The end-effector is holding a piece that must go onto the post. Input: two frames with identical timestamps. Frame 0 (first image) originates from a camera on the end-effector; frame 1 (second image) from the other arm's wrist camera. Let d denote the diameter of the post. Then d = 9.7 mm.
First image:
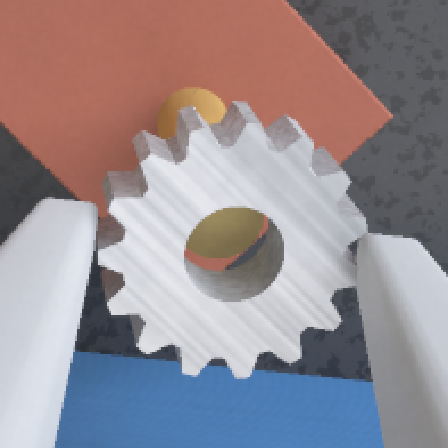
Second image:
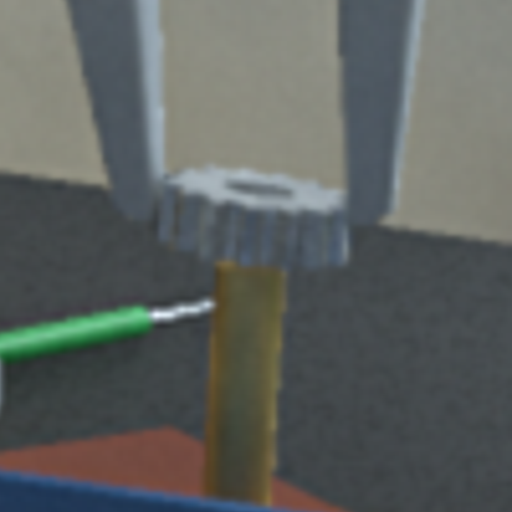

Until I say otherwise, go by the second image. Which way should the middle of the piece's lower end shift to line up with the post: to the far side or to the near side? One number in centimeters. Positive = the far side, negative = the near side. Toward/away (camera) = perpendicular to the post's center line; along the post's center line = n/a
0.01
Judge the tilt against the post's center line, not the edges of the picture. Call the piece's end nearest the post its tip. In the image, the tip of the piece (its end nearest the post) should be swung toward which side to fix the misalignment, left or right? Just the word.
right
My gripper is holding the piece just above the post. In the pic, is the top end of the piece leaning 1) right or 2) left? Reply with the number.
1
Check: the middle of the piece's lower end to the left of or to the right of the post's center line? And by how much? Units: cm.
0.00 cm
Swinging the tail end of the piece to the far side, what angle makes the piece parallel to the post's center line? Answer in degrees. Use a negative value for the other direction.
2.2
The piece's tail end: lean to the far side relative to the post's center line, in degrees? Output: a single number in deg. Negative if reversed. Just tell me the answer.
-2.2
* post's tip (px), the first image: (218, 215)
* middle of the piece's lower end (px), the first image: (221, 225)
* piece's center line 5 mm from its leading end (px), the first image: (229, 243)
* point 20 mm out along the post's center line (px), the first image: (238, 287)
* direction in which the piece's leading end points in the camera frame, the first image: [-0.10, -0.27, 0.96]
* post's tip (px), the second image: (250, 265)
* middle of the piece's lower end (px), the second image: (251, 244)
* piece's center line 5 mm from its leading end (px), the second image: (256, 209)
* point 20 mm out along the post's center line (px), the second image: (259, 121)
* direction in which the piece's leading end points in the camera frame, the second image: [-0.15, 0.96, 0.22]
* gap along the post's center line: 0.30 cm
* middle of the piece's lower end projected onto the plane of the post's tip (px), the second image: (250, 266)
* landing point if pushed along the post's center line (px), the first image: (218, 216)
